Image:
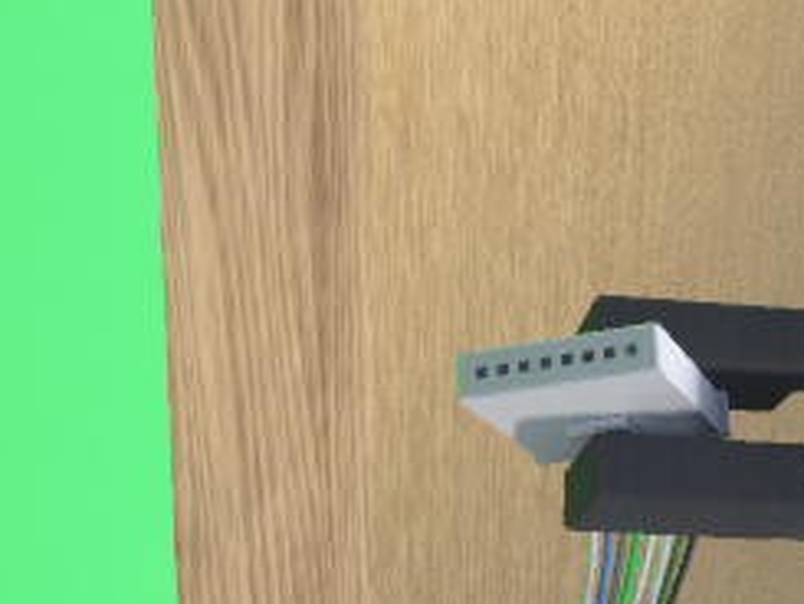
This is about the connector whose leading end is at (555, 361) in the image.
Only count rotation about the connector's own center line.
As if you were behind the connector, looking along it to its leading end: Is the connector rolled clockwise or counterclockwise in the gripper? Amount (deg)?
clockwise, 6°

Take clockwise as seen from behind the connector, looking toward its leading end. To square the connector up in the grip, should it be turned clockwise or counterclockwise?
counterclockwise

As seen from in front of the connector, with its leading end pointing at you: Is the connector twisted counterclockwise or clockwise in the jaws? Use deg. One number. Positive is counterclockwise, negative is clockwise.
+6

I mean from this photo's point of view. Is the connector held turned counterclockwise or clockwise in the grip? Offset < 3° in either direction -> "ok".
counterclockwise
